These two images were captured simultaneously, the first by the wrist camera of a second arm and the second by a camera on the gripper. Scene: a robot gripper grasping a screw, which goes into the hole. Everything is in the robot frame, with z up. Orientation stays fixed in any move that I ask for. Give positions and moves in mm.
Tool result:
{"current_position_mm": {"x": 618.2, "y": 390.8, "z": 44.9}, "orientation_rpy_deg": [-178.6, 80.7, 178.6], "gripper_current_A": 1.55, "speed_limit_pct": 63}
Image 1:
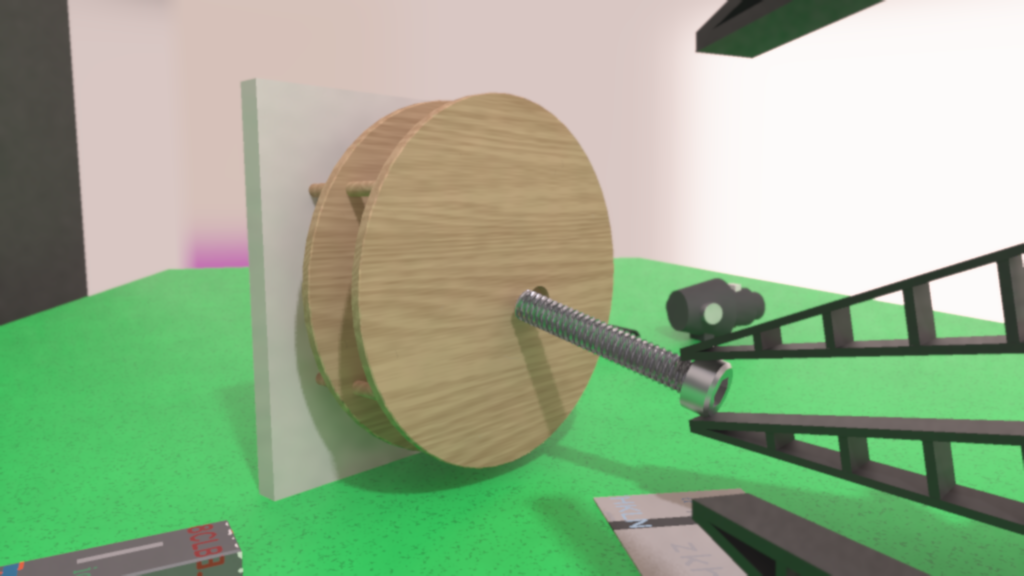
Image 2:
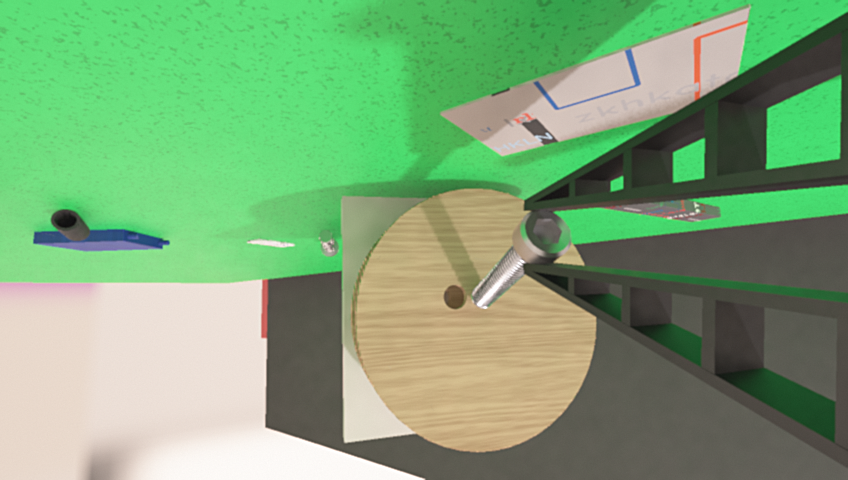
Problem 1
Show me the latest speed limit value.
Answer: 63%
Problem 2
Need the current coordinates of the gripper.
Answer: {"x": 618.2, "y": 390.8, "z": 44.9}
